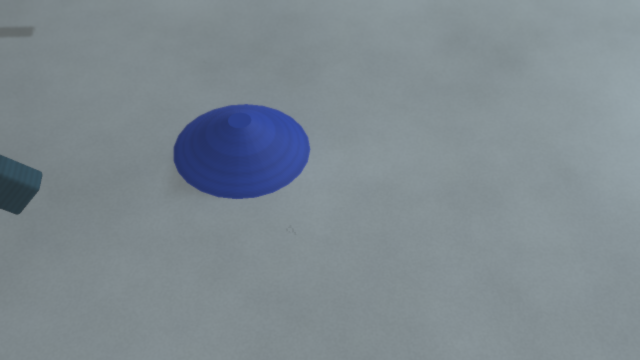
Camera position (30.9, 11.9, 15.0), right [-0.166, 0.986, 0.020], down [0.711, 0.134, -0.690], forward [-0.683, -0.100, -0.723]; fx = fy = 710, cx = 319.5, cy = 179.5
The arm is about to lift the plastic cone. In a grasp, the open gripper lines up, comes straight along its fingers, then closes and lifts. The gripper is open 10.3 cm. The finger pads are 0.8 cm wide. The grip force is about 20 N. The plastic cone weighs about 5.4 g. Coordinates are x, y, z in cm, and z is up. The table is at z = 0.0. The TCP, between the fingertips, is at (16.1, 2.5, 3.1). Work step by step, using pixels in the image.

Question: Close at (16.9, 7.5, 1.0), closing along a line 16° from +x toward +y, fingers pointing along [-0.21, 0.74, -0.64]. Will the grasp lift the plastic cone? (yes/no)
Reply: Open fingertips: (233, 41) and (247, 300)
Their height above the table: 1.0 cm
Way in: clear.
The fingers overlap it by 0.4 cm from their tips.
They meet a corner or a slope.
That's too steep for friction to hold.
Answer: no
